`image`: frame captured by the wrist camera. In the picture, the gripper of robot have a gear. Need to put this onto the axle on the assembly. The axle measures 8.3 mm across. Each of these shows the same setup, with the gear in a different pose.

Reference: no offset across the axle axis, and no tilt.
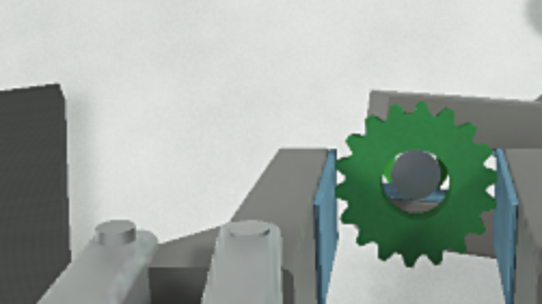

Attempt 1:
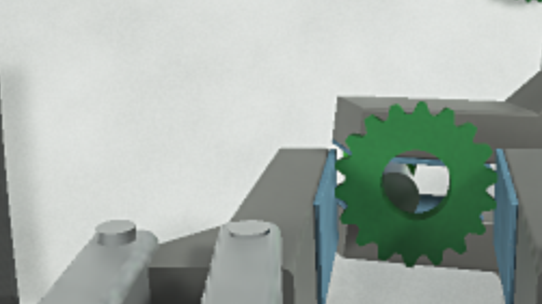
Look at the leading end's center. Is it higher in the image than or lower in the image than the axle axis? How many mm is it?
higher, 3.5 mm
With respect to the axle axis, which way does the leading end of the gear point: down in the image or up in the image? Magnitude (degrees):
down, 6°
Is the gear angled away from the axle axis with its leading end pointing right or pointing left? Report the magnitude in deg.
right, 5°
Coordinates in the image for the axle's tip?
(393, 197)
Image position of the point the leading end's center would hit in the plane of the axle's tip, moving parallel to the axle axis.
(413, 175)
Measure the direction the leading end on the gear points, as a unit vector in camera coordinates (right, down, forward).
[0.03, -0.11, 0.99]
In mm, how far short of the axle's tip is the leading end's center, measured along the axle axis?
Hard to tell when looking along the axis: about 0 to 7 mm. A look from the side would settle it.

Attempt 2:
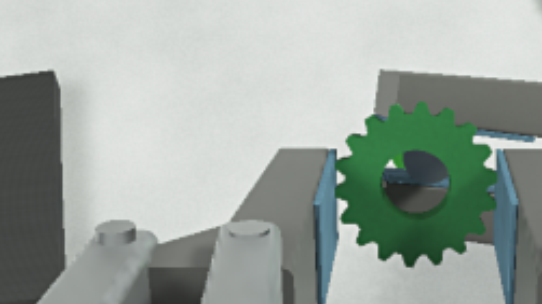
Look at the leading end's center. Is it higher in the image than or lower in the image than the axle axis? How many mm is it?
lower, 3.5 mm
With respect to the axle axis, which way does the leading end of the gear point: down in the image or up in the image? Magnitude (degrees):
0°
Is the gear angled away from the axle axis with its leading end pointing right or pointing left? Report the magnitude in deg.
0°
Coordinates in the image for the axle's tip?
(429, 157)
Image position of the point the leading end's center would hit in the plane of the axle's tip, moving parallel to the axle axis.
(415, 179)
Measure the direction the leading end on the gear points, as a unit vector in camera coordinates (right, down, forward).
[0.03, -0.11, 0.99]
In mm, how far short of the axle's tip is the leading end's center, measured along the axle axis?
Hard to tell when looking along the axis: about 0 to 3 mm. A look from the side would settle it.

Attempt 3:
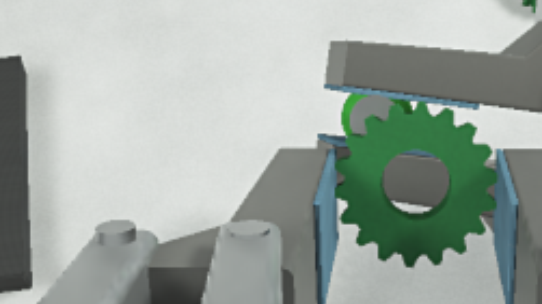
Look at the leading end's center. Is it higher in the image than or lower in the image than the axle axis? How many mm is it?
lower, 9.1 mm
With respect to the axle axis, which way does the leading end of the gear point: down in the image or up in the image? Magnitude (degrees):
up, 1°
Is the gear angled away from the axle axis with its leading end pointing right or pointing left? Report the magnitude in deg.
right, 2°
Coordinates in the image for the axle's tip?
(375, 120)
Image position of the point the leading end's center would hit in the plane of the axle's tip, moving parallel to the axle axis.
(414, 176)
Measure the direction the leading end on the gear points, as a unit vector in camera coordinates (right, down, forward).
[0.03, -0.11, 0.99]
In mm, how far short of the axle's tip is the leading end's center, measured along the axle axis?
Hard to tell when looking along the axis: about 0 to 10 mm. A look from the side would settle it.

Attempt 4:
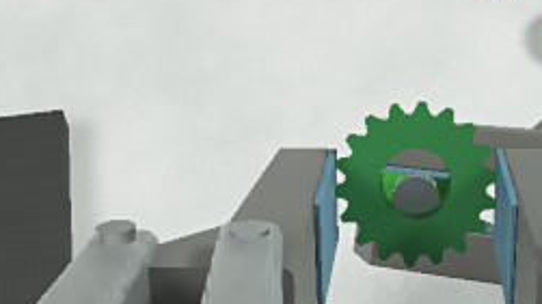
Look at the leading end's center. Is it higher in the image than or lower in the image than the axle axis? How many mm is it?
higher, 4.2 mm
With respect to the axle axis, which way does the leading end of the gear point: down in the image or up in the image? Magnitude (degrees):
0°
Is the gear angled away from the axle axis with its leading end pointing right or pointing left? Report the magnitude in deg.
0°
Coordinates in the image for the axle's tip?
(415, 201)
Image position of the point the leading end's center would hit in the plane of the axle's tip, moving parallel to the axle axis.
(415, 176)
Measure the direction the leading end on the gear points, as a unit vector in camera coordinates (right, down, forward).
[0.03, -0.08, 1.00]
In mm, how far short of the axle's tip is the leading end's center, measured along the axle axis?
Hard to tell when looking along the axis: about 0 to 16 mm. A look from the side would settle it.

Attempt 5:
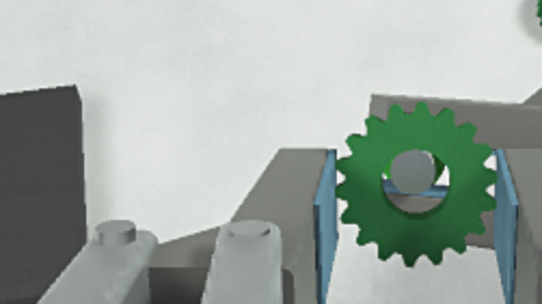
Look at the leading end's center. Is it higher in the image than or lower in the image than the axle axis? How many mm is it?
higher, 0.9 mm
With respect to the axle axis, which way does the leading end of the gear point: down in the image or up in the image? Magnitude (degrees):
0°
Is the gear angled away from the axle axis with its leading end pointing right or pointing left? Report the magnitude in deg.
0°
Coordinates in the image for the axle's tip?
(412, 171)
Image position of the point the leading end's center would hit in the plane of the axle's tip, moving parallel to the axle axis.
(415, 167)
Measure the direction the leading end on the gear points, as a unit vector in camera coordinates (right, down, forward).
[0.03, -0.11, 0.99]
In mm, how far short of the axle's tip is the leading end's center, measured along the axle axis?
Hard to tell when looking along the axis: about 11 to 30 mm. A look from the side would settle it.
